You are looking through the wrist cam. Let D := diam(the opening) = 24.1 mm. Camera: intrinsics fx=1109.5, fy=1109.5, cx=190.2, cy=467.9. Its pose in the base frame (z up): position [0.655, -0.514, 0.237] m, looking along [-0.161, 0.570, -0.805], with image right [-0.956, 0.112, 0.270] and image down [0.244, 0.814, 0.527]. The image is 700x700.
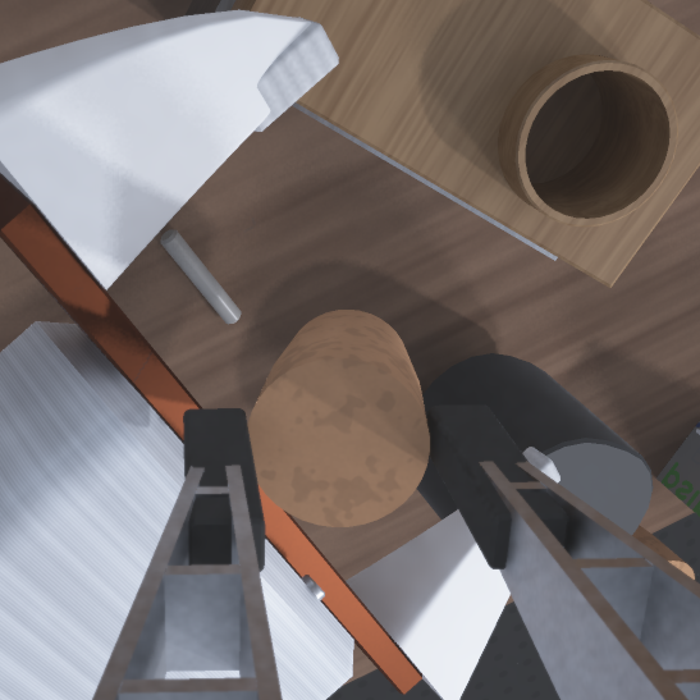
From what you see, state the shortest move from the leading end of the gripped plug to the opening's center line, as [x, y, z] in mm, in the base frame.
[-46.5, -25.9, 6.5]

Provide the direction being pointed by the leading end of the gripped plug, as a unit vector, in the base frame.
[-0.41, 0.20, -0.89]

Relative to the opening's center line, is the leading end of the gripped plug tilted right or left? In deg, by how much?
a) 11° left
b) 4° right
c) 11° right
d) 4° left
c

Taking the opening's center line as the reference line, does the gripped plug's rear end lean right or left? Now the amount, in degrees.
11° left

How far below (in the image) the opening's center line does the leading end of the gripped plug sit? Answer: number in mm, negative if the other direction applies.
31.6

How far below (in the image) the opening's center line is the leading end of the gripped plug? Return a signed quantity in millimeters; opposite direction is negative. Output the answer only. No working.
31.6

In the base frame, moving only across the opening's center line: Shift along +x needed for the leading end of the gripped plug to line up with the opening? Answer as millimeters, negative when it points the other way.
-46.5
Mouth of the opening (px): (597, 146)
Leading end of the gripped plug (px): (346, 368)
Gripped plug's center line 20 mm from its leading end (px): (340, 414)
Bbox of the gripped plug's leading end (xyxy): [285, 309, 408, 425]
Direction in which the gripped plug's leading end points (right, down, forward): [0.17, -0.41, 0.90]
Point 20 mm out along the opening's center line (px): (644, 167)
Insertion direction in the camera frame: [-0.02, -0.42, 0.91]
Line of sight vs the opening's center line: 22°
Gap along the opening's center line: 21.0 mm
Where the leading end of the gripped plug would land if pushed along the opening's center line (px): (329, 329)
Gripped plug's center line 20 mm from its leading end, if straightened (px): (366, 415)
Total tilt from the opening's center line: 11°
